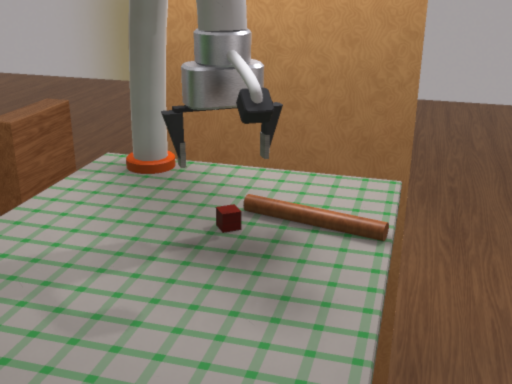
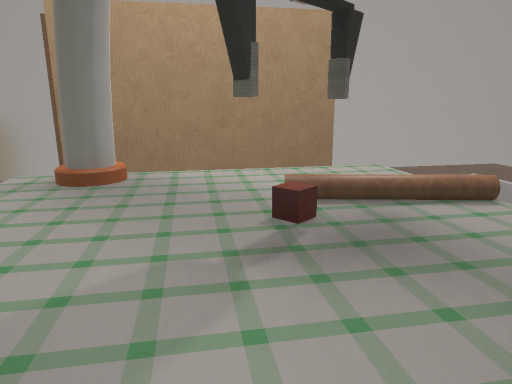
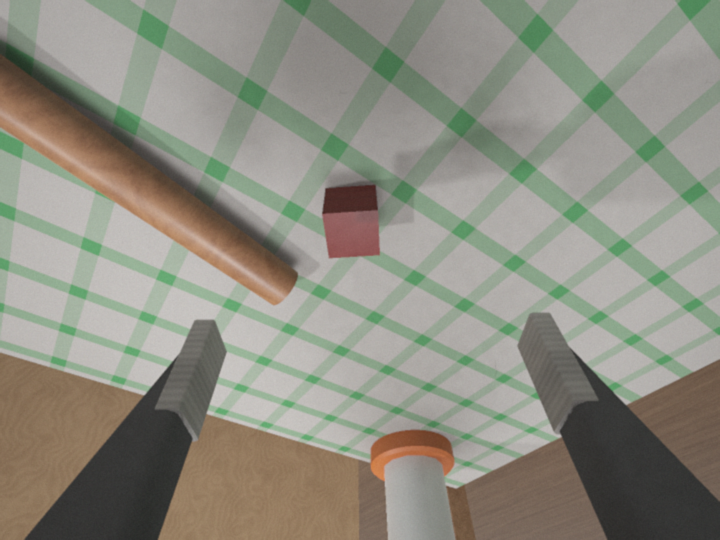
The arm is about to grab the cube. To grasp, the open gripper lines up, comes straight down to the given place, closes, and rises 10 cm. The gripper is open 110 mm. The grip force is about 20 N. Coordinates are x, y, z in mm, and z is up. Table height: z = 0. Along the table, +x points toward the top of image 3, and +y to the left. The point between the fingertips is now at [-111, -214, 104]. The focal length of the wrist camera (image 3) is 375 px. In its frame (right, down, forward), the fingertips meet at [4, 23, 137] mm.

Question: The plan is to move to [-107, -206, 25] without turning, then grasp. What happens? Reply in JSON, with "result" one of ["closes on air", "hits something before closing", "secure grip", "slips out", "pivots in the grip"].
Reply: {"result": "secure grip"}

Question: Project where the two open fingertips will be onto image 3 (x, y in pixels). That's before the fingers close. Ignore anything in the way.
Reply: [246, 214] and [457, 209]
